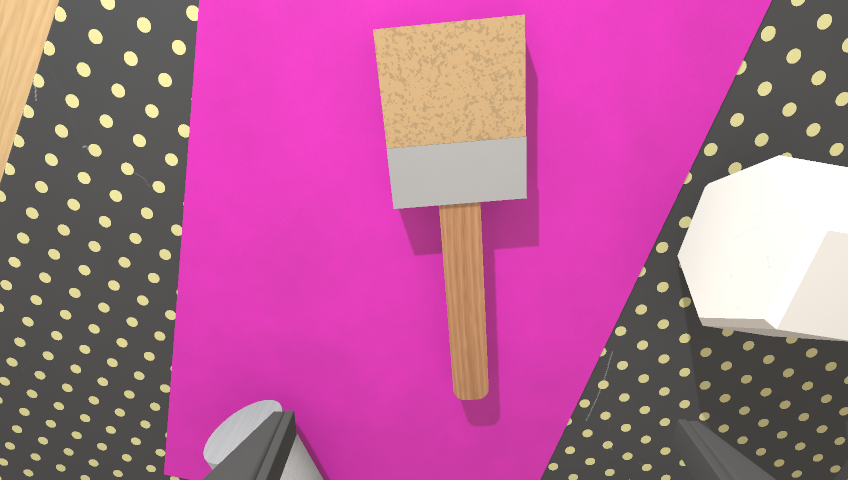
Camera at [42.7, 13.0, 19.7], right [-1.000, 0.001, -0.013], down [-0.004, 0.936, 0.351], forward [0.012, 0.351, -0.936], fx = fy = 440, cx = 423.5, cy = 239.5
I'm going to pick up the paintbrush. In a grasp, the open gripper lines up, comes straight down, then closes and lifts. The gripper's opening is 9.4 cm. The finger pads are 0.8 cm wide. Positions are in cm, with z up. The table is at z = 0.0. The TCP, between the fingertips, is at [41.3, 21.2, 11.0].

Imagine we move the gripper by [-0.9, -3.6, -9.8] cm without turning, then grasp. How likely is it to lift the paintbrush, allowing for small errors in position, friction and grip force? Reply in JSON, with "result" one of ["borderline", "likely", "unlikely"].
{"result": "borderline"}
